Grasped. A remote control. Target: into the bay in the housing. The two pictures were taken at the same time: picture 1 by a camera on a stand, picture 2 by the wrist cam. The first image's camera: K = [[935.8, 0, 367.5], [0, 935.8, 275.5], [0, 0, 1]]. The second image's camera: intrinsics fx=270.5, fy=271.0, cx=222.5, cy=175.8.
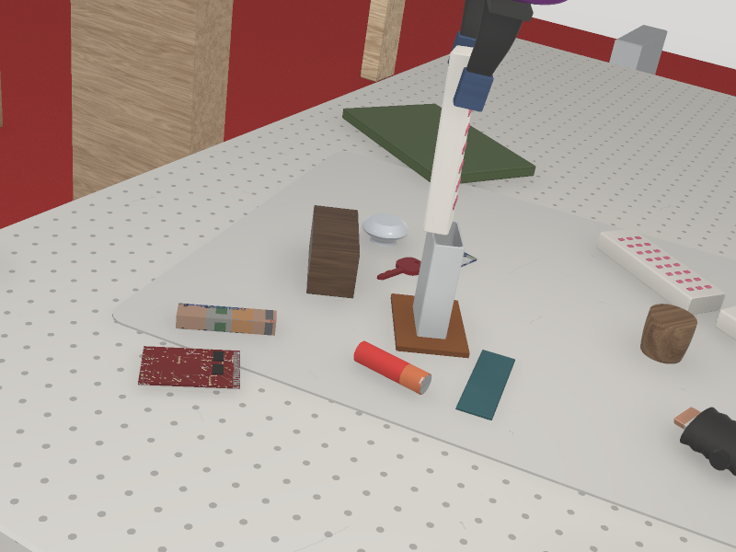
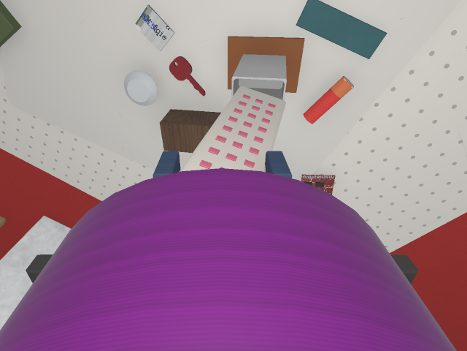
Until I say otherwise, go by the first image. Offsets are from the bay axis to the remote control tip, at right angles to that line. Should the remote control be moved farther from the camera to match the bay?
Yes
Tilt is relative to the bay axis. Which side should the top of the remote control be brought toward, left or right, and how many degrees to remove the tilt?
Right, 1.7°
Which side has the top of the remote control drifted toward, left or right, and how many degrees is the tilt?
Left, 1.7°
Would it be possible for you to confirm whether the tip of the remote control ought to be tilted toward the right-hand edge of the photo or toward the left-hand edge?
It ought to be tilted toward the left-hand edge.
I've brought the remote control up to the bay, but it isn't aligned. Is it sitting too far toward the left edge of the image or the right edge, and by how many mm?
The left edge, 6 mm
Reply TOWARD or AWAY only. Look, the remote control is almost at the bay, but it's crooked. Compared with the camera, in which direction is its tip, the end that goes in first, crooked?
TOWARD
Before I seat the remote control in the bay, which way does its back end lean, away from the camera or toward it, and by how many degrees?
Away from the camera, by 6.5 degrees.
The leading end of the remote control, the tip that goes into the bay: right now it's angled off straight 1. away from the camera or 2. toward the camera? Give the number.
2
